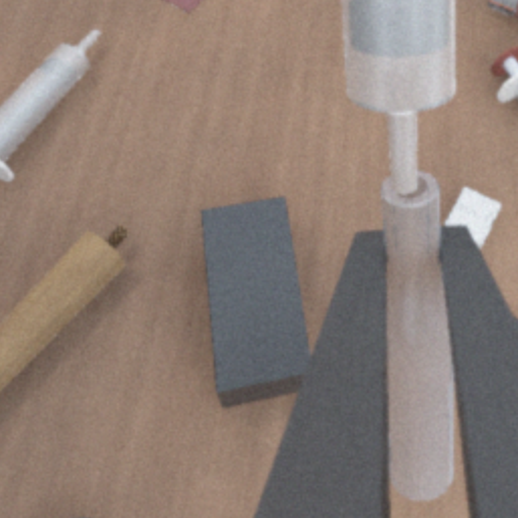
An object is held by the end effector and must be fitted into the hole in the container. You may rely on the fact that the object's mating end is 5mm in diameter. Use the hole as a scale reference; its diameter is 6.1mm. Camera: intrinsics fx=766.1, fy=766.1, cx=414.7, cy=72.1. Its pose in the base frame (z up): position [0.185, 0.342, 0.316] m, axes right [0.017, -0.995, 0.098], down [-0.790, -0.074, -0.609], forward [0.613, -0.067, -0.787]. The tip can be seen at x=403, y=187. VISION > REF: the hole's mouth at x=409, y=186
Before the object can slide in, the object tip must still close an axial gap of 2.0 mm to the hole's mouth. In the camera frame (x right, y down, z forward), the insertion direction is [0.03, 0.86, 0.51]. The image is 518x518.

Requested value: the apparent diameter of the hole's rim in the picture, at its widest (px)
36
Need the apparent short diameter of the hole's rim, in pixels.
23
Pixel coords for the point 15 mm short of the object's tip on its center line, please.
x=401, y=104
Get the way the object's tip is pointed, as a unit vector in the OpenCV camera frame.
[0.02, 0.93, 0.36]
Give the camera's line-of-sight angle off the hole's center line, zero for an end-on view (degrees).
51
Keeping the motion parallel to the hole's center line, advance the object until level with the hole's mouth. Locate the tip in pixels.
x=404, y=197
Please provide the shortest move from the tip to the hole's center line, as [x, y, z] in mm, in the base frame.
[2.6, -1.0, -0.9]
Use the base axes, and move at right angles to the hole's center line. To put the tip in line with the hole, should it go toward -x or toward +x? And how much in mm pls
2.6 mm +x
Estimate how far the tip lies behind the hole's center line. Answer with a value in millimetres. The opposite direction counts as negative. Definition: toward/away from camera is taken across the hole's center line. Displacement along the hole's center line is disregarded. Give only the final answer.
-2.7
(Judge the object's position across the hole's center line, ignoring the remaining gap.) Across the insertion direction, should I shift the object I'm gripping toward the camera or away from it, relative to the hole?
I should shift it away from the camera.
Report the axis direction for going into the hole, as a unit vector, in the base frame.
[-0.37, -0.13, -0.92]
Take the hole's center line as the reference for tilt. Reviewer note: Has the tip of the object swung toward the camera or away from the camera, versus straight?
The tip has swung 10° toward the camera.
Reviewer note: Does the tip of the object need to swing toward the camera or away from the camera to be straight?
The tip needs to swing 10° away from the camera.
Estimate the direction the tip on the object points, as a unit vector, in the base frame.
[-0.52, -0.11, -0.85]
